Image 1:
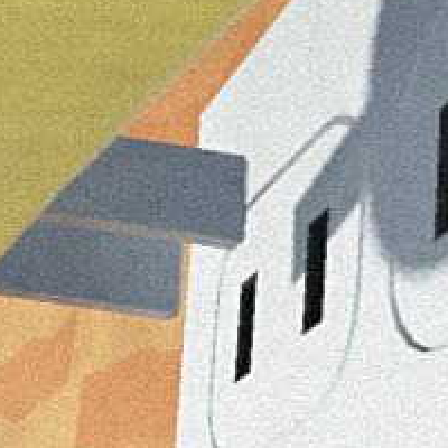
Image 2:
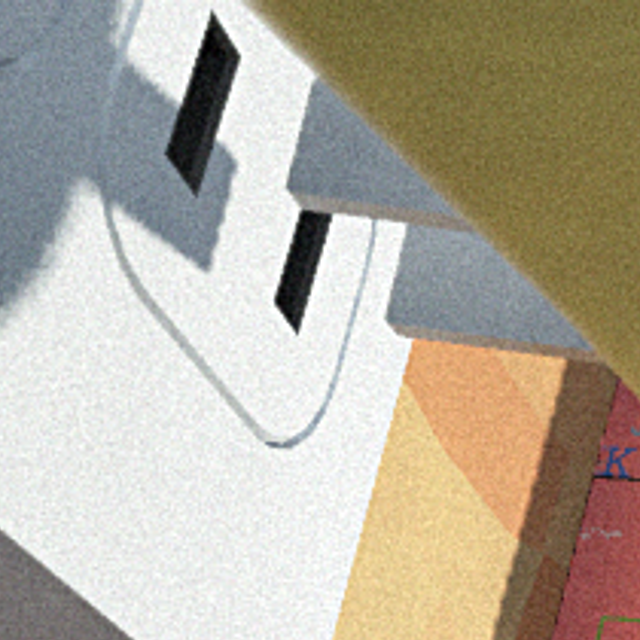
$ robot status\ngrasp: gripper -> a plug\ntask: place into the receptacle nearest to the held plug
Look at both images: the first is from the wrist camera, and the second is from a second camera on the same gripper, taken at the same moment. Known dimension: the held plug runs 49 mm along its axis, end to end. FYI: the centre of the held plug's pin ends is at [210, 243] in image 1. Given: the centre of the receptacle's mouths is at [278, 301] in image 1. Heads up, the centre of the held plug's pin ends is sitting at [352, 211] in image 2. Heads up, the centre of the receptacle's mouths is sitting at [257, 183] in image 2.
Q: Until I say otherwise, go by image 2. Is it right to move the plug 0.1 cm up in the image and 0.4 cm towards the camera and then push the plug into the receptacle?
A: No. That move goes the wrong way. Twist the plug 4 degrees clockwise, as seen from its tail end. Move the plug 0.1 cm up in the image and 0.4 cm away from the camera. Then slide it straight in.

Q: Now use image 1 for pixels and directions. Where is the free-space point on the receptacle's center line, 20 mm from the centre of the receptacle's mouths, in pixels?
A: [11, 261]

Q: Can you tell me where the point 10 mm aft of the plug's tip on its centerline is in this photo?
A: [74, 222]

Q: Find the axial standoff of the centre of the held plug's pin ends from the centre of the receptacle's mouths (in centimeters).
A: 0.6 cm

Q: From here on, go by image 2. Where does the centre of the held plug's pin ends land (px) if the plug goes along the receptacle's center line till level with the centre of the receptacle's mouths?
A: [222, 193]

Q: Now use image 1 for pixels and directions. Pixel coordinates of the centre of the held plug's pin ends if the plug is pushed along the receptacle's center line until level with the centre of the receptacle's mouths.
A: [295, 256]
